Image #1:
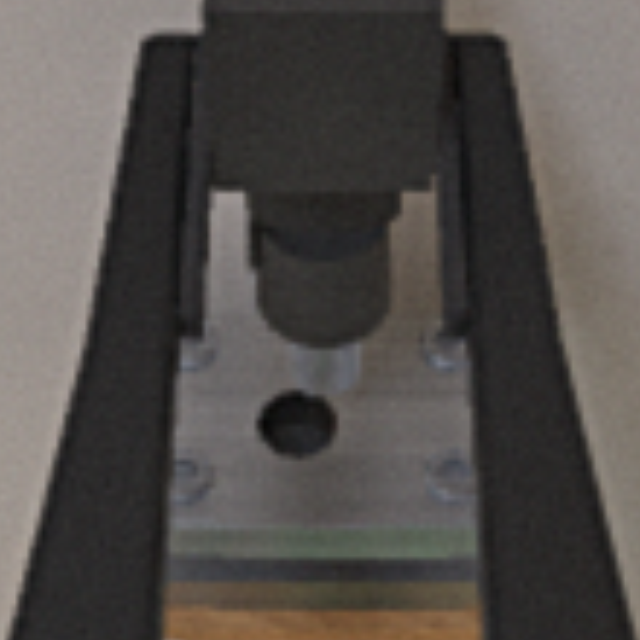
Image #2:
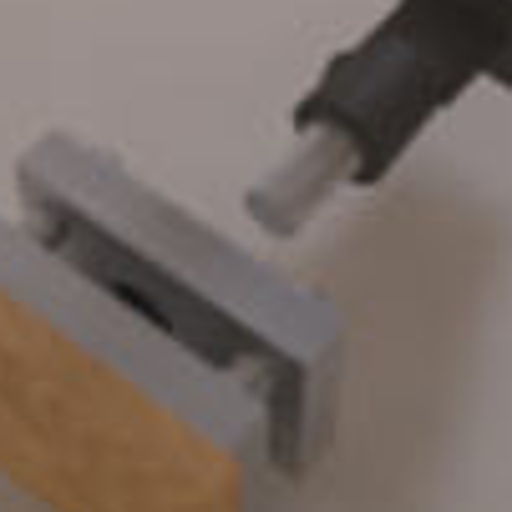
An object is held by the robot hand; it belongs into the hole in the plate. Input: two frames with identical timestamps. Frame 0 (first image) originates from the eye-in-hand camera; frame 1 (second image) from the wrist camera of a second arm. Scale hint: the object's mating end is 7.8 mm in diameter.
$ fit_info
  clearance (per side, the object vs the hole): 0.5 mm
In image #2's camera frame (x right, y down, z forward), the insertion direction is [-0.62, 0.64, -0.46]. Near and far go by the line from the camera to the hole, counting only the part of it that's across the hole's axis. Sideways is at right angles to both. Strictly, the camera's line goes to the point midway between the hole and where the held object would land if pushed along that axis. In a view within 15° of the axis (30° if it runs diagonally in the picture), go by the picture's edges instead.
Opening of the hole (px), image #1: (297, 423)
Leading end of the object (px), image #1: (323, 366)
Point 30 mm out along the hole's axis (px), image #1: (294, 259)
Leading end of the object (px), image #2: (268, 214)
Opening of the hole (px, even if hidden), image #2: (184, 268)
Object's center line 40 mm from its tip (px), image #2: (464, 11)
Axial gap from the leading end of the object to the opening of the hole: 11.6 mm
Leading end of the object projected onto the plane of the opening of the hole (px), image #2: (203, 281)
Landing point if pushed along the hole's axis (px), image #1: (323, 425)

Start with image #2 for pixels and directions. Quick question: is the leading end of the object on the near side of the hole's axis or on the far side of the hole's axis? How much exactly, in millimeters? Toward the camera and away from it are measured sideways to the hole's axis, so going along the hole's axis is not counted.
Near side, 1.2 mm

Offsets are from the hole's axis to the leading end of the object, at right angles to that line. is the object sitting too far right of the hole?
yes

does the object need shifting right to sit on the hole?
no

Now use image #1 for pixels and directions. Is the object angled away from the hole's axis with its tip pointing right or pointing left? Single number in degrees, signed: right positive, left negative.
0
